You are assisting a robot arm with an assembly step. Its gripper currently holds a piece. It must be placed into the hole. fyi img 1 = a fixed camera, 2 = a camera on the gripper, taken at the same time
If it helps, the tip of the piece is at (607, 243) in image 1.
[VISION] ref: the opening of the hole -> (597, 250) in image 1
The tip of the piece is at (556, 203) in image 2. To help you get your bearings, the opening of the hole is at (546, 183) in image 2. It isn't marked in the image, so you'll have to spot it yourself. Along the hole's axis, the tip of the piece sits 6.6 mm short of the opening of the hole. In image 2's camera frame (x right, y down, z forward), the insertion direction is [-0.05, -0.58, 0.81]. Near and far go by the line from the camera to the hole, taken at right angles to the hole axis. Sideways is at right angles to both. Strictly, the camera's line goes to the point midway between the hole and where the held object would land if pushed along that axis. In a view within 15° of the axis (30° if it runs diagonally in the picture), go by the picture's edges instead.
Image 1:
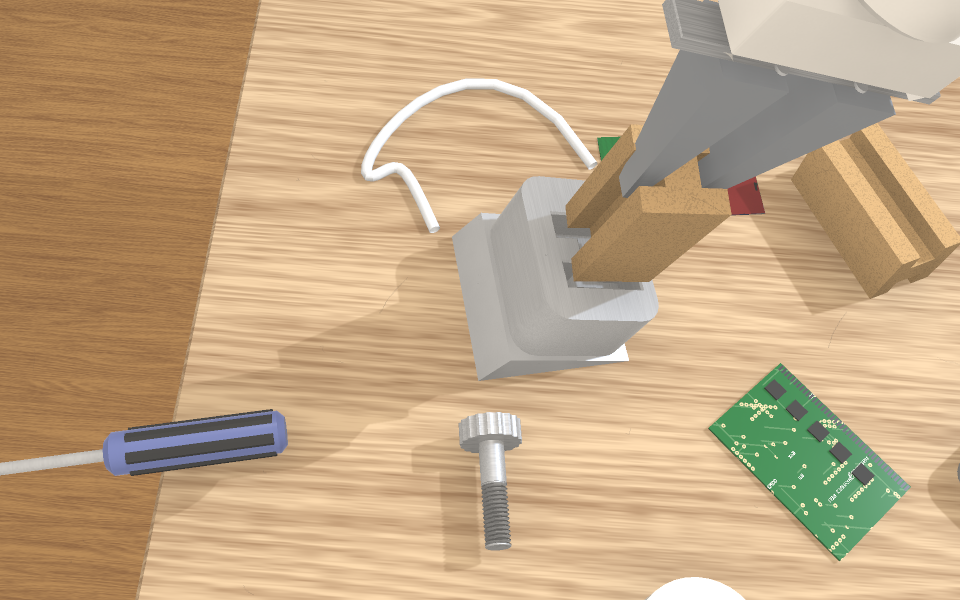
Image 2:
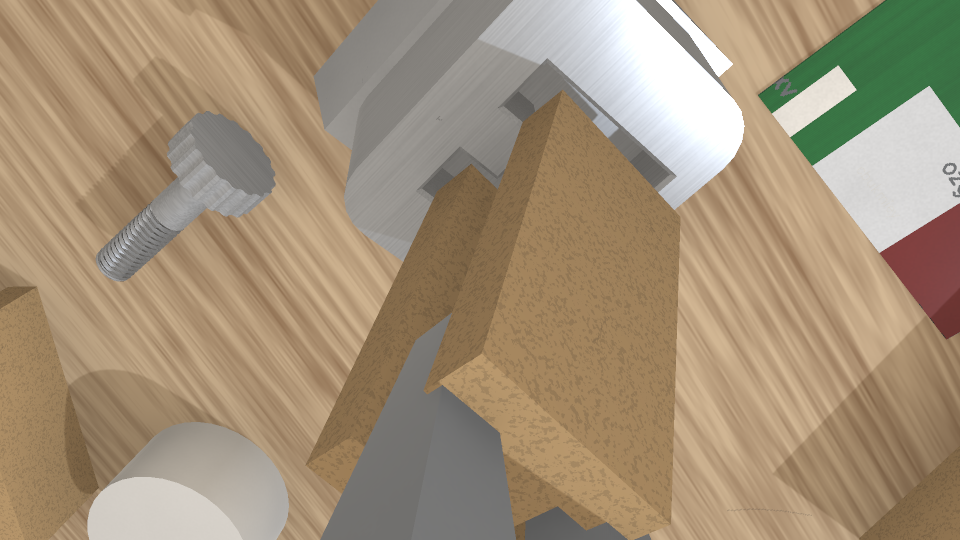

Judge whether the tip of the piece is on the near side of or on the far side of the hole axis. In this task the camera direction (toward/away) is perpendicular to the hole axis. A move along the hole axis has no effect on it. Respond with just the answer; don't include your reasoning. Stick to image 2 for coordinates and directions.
far side
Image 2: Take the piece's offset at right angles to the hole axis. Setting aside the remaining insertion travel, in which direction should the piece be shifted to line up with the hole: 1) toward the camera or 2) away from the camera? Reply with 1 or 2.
1
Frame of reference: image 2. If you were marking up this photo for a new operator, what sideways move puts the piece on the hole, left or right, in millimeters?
Left, 1.1 mm
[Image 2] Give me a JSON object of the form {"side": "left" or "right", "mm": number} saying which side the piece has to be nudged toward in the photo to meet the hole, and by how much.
{"side": "left", "mm": 1.1}
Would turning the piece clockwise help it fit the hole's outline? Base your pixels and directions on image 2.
No.
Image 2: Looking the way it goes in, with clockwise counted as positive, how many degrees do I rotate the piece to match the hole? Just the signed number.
-2
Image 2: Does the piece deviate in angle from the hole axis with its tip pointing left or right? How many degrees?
14 degrees right
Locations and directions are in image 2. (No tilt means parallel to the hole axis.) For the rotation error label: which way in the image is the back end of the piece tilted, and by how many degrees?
Left, 14°
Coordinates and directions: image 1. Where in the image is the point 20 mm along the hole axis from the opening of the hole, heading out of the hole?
(617, 228)
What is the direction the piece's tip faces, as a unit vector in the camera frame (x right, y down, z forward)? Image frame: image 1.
[-0.24, 0.31, 0.92]
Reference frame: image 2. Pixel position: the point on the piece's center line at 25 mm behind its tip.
(539, 270)
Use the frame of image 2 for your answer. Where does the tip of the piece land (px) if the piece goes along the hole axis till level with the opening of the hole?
(552, 188)
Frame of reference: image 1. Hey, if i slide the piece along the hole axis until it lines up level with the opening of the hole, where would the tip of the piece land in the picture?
(600, 250)
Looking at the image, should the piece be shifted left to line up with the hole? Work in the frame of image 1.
Yes
